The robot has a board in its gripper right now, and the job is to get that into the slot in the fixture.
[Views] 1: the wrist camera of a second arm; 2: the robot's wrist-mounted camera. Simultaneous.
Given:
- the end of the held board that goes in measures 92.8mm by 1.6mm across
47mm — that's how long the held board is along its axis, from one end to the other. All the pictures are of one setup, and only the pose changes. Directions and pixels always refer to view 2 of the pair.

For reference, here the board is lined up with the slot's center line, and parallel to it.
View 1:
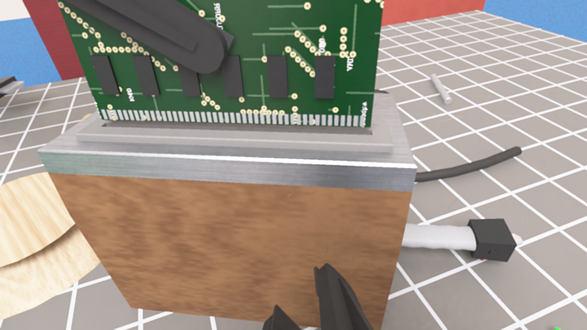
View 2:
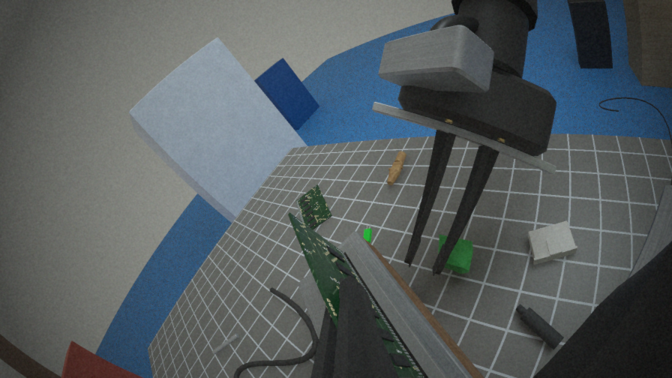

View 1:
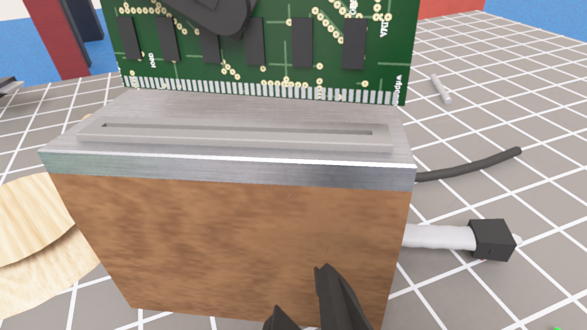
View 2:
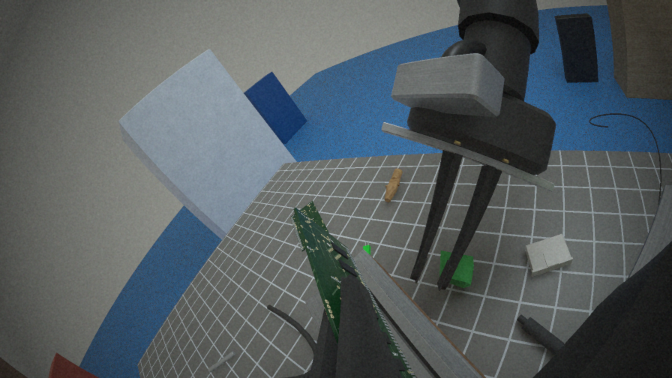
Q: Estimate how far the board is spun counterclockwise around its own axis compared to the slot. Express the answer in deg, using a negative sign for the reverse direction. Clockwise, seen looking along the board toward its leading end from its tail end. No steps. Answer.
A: -8
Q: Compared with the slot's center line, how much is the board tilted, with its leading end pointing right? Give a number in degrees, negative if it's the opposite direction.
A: 2
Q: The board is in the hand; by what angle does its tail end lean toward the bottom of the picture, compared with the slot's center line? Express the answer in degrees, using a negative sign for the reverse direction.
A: 1
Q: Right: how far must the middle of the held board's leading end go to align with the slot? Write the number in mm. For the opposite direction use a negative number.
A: 3
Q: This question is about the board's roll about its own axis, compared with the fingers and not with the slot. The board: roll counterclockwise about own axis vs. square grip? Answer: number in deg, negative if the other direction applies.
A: -5

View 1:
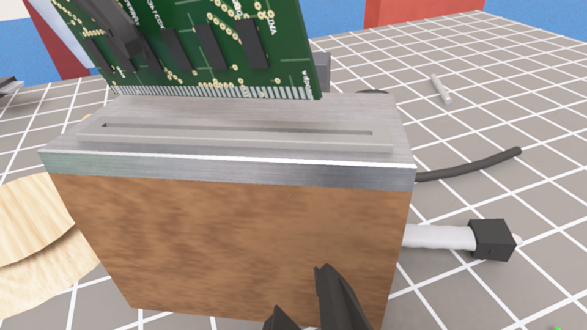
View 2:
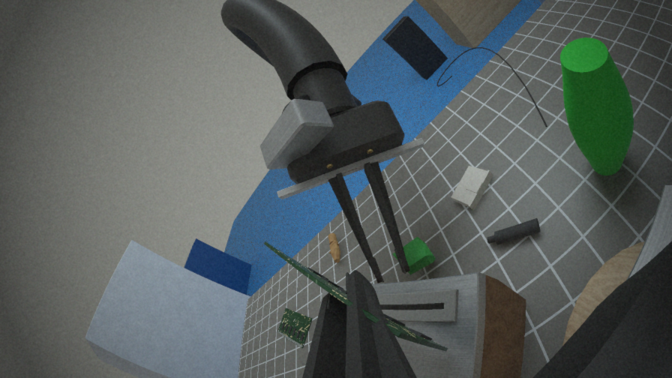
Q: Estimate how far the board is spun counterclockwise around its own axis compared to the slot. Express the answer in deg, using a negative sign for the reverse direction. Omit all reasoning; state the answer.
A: -22
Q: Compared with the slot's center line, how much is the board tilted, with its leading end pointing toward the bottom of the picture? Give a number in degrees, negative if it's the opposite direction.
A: 10
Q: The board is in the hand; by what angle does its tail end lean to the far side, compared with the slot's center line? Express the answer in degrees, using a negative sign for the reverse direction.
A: -12
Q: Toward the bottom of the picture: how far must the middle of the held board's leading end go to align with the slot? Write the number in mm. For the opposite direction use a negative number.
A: -1
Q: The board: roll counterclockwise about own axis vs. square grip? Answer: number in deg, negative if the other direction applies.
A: 23

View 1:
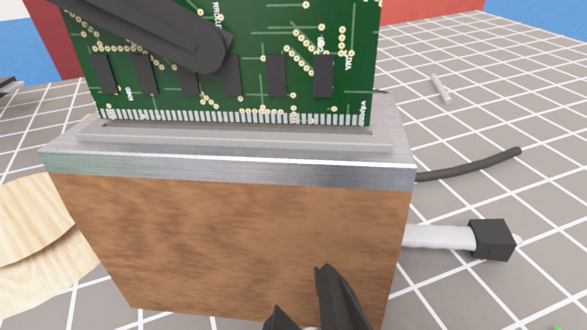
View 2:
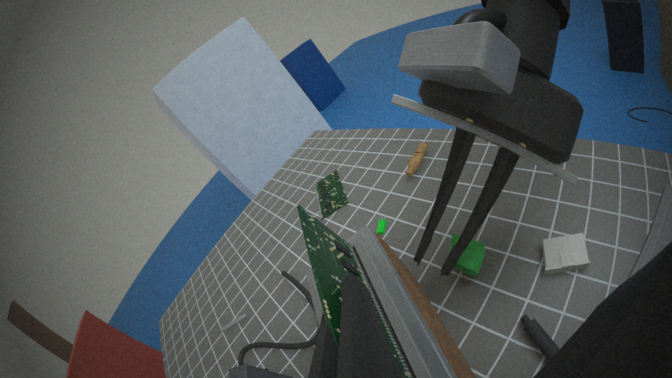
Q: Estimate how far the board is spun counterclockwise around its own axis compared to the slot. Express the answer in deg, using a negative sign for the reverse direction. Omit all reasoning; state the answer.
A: 0
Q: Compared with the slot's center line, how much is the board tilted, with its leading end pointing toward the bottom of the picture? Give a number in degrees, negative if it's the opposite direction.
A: 0
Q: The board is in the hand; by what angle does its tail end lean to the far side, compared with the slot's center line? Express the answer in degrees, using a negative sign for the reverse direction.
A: 0
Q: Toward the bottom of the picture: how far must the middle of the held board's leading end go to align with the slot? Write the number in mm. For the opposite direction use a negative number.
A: 0
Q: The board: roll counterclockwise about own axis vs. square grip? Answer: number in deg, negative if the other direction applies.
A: -7
